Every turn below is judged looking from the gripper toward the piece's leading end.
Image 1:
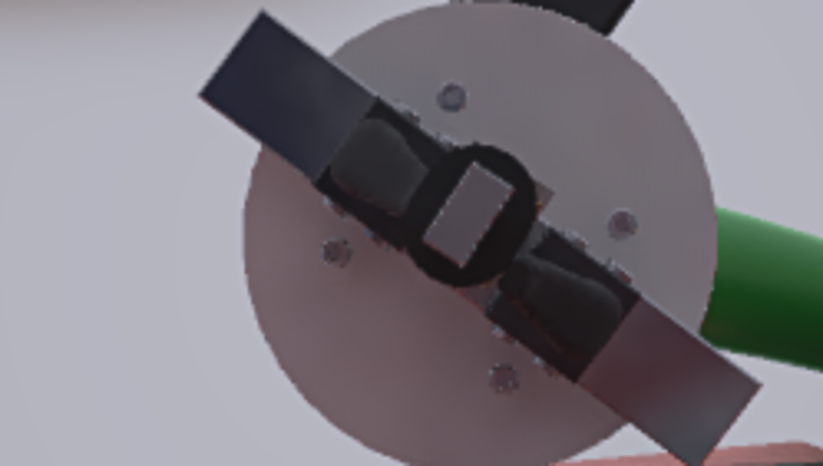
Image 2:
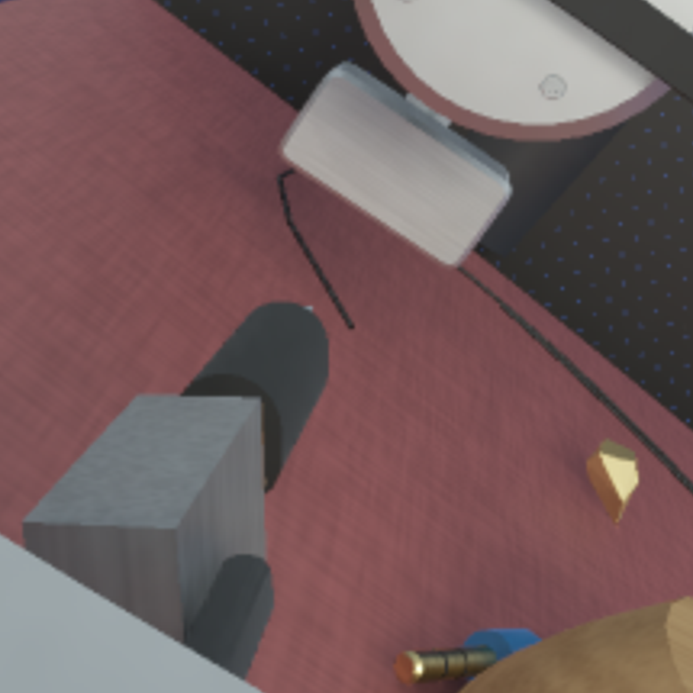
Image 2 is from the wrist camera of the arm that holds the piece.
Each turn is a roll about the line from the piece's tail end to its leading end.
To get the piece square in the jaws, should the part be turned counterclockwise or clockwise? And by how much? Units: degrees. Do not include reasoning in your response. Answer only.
Counterclockwise, 3 degrees
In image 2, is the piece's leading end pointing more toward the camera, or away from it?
Away
